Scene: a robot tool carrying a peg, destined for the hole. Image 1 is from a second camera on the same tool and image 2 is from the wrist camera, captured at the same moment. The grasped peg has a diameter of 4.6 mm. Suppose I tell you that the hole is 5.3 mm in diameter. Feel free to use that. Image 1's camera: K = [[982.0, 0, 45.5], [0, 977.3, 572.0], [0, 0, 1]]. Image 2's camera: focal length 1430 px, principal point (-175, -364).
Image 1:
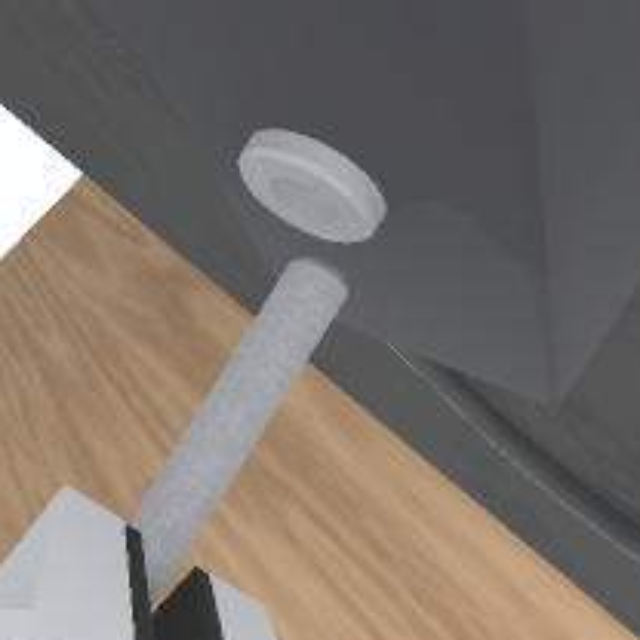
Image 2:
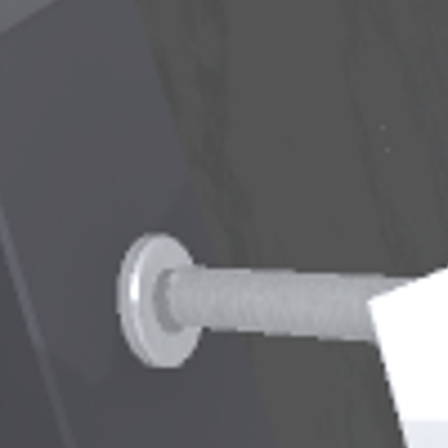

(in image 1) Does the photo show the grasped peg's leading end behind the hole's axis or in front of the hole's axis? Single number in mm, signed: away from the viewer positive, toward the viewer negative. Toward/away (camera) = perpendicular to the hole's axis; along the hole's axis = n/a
+0.5
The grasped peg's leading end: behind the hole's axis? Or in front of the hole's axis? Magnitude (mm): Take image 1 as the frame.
0.5 mm behind
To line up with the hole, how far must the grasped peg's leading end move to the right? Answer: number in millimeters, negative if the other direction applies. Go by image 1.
-3.8
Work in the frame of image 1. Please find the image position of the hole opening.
(302, 201)
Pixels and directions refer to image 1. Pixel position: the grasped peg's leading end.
(324, 270)
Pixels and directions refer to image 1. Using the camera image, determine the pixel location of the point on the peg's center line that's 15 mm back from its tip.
(209, 455)
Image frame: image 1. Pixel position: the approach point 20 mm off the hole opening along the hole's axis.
(149, 450)
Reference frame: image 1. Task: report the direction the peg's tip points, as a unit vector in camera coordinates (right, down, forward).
[0.52, -0.85, -0.07]
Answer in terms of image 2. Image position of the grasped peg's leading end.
(175, 295)
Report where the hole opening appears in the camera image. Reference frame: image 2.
(171, 301)
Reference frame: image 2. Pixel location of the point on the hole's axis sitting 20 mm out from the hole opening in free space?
(387, 316)
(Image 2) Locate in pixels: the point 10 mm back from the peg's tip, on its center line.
(281, 302)
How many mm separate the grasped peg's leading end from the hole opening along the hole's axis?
3.1 mm
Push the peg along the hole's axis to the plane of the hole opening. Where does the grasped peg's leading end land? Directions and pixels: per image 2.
(145, 293)
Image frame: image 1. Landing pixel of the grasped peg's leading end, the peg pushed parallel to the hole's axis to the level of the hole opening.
(348, 231)
